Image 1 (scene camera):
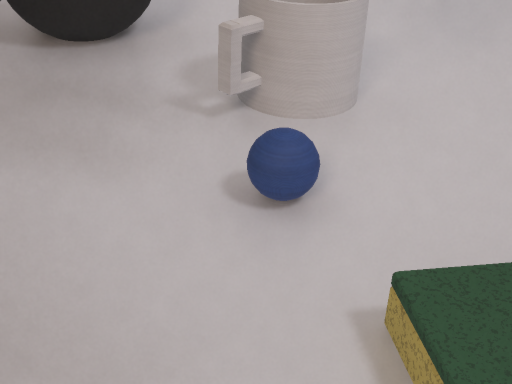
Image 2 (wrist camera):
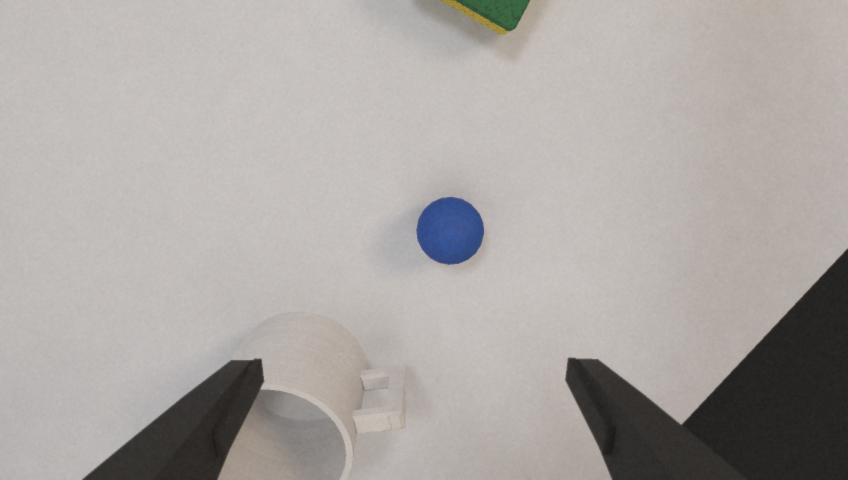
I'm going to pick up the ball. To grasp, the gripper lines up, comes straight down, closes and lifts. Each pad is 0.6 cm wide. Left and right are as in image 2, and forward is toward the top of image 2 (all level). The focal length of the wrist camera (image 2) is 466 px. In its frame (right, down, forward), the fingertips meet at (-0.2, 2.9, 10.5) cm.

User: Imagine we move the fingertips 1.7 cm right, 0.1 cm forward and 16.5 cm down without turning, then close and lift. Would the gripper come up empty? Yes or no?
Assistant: Yes

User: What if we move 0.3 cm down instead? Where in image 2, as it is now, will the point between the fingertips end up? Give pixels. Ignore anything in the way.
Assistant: (415, 362)

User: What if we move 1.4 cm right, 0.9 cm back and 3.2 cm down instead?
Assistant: (462, 330)
